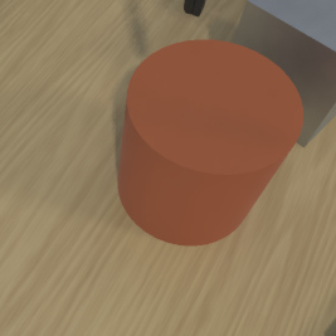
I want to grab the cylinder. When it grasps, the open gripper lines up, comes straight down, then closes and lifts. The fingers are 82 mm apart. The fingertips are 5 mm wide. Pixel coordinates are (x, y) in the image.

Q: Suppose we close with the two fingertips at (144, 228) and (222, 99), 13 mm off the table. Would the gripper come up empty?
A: No
